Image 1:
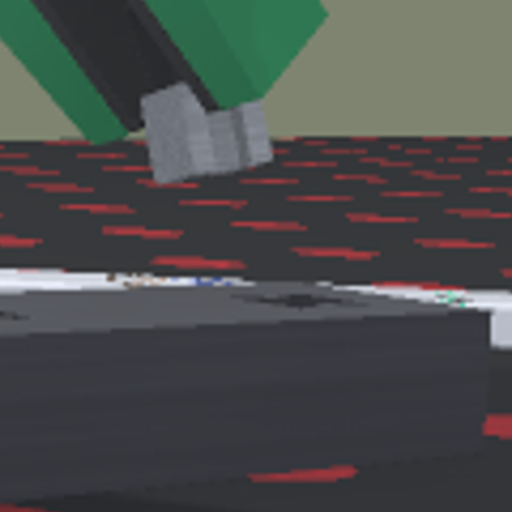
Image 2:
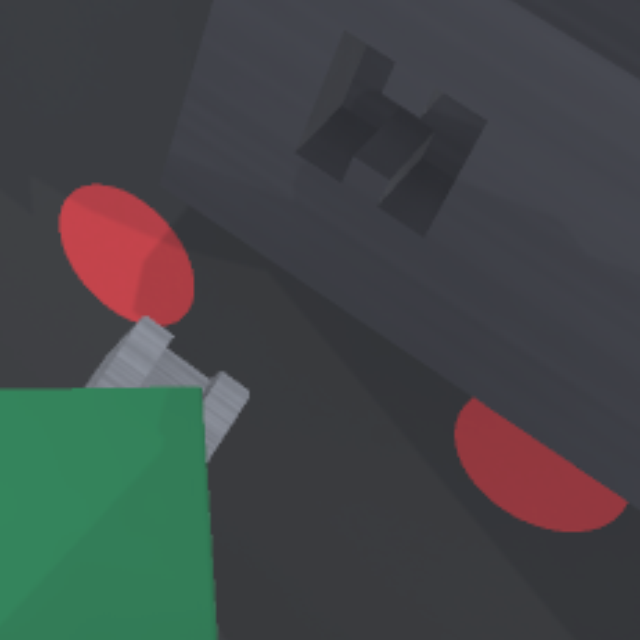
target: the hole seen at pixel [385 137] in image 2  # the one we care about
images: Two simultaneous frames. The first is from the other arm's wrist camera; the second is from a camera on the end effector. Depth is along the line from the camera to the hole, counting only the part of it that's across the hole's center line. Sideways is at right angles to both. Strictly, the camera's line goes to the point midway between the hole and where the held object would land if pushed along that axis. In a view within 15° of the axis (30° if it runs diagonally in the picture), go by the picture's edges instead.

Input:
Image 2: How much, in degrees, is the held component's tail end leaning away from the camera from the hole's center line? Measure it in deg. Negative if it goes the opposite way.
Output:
12.6
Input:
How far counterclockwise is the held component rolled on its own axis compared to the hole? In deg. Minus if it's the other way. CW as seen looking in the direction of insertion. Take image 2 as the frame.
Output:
-15.5
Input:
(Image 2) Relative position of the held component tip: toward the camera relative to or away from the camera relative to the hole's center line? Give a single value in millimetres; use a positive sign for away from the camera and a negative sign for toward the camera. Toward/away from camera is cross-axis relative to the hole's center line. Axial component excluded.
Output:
17.1
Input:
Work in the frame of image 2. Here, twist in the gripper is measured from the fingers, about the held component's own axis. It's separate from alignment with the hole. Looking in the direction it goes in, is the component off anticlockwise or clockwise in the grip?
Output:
clockwise
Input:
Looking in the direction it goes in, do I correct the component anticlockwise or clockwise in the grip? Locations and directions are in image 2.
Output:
anticlockwise
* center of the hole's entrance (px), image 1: (300, 300)
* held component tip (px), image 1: (214, 173)
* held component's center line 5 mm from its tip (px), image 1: (204, 123)
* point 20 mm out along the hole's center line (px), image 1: (311, 90)
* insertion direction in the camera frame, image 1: [-0.06, 1.00, 0.08]
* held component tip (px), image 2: (178, 370)
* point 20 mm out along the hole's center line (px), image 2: (204, 330)
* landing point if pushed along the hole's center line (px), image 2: (263, 279)
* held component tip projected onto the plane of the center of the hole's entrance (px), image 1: (208, 281)
